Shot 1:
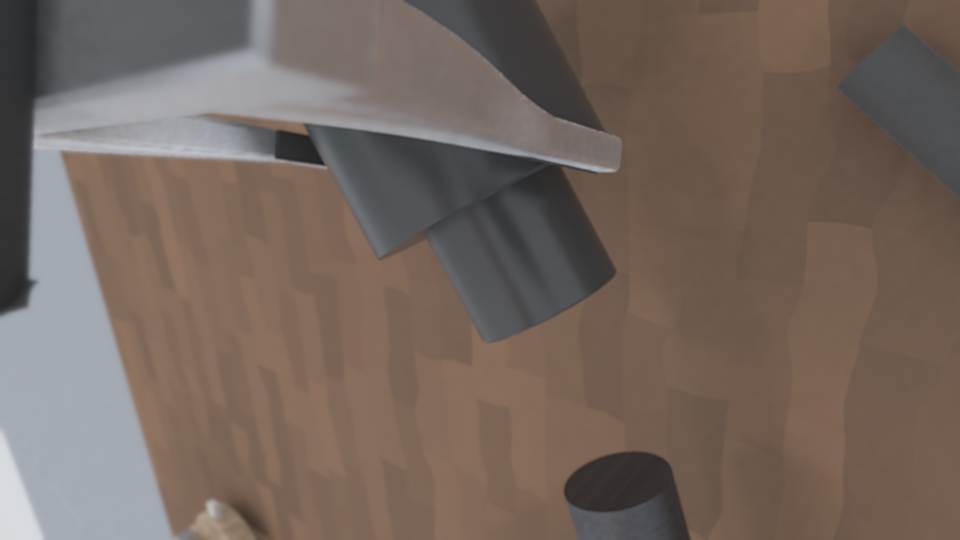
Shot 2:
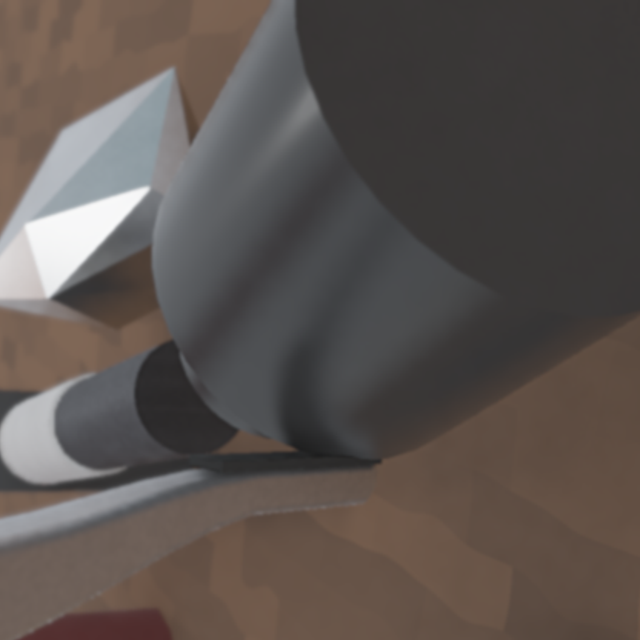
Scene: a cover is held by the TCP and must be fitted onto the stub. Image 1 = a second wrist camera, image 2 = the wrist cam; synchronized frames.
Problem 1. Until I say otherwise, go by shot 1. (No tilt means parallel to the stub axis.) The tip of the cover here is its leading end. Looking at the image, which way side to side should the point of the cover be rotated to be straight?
Left
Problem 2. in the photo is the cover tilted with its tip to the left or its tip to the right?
right
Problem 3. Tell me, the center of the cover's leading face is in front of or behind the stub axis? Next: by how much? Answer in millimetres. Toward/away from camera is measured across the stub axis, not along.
behind, 0.5 mm
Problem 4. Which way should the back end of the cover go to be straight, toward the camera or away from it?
Toward the camera, by 6°.
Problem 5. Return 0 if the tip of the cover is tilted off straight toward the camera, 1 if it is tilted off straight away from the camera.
0
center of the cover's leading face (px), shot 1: (549, 306)
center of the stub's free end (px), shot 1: (616, 479)
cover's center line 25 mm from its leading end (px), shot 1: (477, 173)
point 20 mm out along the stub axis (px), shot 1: (586, 374)
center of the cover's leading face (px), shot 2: (272, 349)
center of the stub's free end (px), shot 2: (193, 395)
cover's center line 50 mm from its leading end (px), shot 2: (472, 143)
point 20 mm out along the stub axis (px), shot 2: (242, 380)
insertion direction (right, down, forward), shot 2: [-0.52, 0.09, 0.85]
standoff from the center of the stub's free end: 33.0 mm
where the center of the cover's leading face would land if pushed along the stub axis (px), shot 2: (184, 379)
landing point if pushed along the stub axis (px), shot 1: (600, 482)
